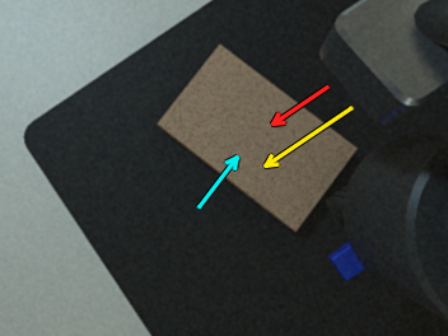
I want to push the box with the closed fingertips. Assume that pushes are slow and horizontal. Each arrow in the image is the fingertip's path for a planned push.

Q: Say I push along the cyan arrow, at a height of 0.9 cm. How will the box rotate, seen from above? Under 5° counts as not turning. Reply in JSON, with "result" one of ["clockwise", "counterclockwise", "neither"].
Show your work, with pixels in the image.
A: The push goes from (199, 207) to (236, 157).
In the image, it goes mostly up.
The center of mass is at (254, 136).
The push's line passes through the center of mass.
Pushing up, through the center of mass, slides it with almost no turn.
Answer: {"result": "neither"}
